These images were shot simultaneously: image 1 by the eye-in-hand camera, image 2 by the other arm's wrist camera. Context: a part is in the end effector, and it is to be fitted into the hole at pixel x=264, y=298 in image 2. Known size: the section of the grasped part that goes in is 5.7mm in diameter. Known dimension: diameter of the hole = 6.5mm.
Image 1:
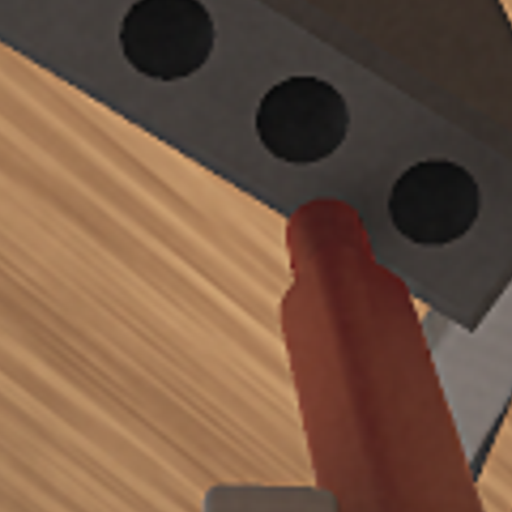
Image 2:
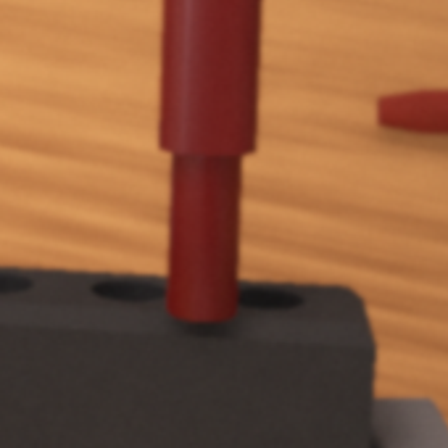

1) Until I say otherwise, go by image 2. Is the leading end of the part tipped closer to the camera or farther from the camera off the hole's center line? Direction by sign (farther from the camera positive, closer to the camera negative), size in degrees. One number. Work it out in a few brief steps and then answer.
If it were straight, the part would be seen about 73° from end-on
It's seen about 75° from end-on
Its tail end leans 75 - 73 = 2° farther from the camera, so its leading end points closer to the camera
Answer: -2

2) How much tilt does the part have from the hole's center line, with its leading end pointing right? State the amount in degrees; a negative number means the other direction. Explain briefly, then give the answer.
Leading end at [201, 313]
20 mm back along its center line: [210, 67]
If it were straight, that would be at [213, 68]
The difference has a component of 4.0 px left
At about 12.88 px/mm, that's 4.0 / 12.88 = 0.3 mm
Its tail end leans asin(0.3 / 20) = 1° that way, so its leading end points right
Answer: 1

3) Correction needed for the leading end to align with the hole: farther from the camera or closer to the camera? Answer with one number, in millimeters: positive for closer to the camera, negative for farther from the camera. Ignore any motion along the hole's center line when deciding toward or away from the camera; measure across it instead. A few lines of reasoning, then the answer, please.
Image 2: leading end at [201, 313], hole at [264, 298]
Image 1: leading end at [324, 234], hole at [434, 202]
Let g be the gap along the axis, d the offset away from image 2's camera, and s the offset to the right in image 2
s ≈ -5.0 mm
In image 2 it looks -1.5 mm out along the axis: 0.96 g + 0.28 d = -1.5
In image 1 it looks -8.0 mm across the axis (right is positive): 0.82 d + 0.58 s = -8.0
Solving: g = 0.3 mm, d = -6.2 mm
Answer: -6.2
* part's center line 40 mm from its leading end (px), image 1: [392, 476]
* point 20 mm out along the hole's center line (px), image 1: [474, 318]
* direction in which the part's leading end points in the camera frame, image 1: [-0.05, -0.29, 0.96]
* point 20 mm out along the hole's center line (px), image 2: [278, 62]
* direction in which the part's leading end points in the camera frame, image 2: [0.00, 0.98, 0.18]
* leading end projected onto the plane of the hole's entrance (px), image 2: [201, 315]
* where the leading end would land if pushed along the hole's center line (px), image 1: [324, 233]

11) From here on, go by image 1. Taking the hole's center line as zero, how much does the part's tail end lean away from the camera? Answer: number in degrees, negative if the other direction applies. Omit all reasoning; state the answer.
-2

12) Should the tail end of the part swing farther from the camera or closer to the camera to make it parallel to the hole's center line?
farther
